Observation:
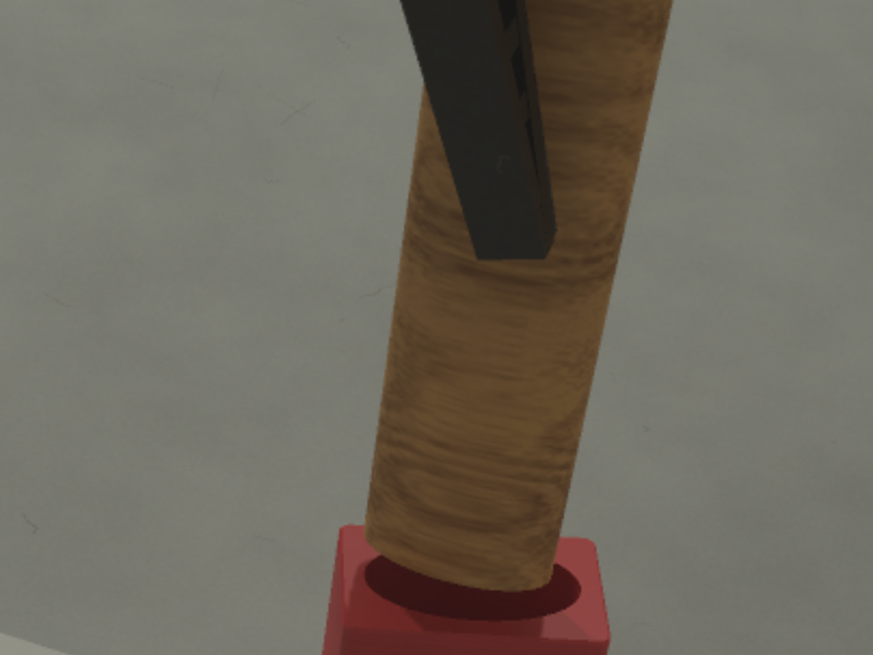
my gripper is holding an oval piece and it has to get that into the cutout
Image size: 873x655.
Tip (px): [456, 553]
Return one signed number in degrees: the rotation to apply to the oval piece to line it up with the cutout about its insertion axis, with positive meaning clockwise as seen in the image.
-19
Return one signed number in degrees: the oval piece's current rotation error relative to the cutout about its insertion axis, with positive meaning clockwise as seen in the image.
19
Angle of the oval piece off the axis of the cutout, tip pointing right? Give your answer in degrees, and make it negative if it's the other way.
1
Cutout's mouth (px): [472, 581]
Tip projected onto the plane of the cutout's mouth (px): [451, 579]
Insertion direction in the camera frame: [-0.06, 0.72, 0.69]
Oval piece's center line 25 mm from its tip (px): [481, 406]
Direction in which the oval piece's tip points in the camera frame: [-0.05, 0.72, 0.70]
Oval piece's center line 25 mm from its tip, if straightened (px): [483, 406]
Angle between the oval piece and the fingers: 17°
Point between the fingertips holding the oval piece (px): [536, 207]
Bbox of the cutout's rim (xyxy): [365, 543, 580, 620]
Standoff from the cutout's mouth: 4.8 mm
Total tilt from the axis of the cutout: 1°
